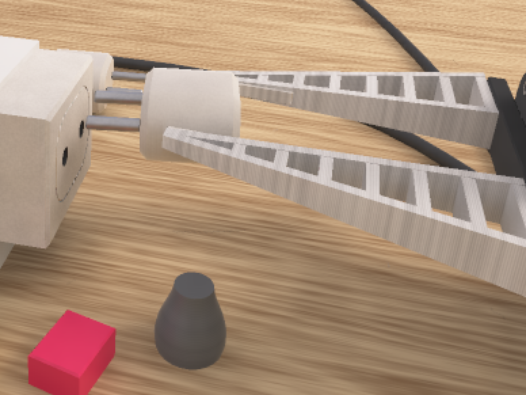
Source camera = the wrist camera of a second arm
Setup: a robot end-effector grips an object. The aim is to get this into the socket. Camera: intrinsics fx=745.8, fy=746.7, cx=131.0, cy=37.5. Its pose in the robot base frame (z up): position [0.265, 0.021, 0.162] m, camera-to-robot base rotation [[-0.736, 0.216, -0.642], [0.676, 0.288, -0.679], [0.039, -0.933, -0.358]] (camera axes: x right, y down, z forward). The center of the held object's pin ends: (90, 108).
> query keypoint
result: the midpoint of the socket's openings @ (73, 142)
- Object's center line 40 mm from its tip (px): (214, 116)
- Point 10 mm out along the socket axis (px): (103, 146)
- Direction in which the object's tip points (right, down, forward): [-1.00, -0.05, 0.08]
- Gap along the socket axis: 4.3 mm
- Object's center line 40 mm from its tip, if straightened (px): (213, 125)
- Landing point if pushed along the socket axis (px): (77, 107)
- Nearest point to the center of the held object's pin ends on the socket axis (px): (86, 144)
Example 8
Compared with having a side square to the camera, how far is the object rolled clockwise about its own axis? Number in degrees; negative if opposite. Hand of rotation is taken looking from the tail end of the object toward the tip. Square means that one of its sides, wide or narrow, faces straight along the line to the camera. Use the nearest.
-26
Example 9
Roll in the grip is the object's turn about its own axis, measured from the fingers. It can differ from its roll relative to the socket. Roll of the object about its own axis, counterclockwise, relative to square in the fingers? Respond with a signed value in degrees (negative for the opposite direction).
0
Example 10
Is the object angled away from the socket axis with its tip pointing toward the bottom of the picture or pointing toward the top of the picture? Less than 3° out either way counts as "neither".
Down
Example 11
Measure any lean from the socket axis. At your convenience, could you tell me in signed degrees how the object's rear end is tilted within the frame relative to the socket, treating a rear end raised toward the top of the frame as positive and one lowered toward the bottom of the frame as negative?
+4°
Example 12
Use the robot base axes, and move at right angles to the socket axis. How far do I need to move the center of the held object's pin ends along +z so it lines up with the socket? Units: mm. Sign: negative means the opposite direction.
-10.6
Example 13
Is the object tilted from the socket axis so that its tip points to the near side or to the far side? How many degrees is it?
Near side, 5°
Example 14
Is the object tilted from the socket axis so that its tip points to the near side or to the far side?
Near side
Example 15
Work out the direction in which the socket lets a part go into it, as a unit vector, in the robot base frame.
[0.58, -0.82, 0.00]
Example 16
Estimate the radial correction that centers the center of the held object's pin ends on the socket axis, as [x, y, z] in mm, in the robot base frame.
[3.7, 2.6, -10.6]
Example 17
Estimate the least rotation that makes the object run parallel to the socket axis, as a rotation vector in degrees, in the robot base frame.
[-1, -1, -7]
